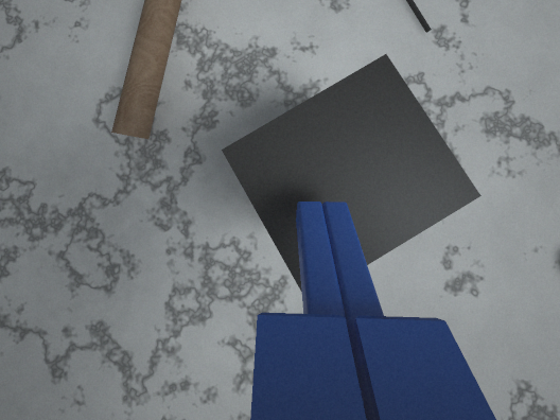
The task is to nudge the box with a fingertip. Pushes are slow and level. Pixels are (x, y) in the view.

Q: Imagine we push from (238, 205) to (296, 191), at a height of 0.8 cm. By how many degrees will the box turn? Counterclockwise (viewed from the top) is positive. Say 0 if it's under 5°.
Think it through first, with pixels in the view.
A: In the view, it goes mostly right.
The center of mass is at (324, 169). Projected to the push's height, it's at (314, 167).
The push's line passes below the center of mass.
Pushing right, below the center of mass, turns it counterclockwise.
Answer: 13
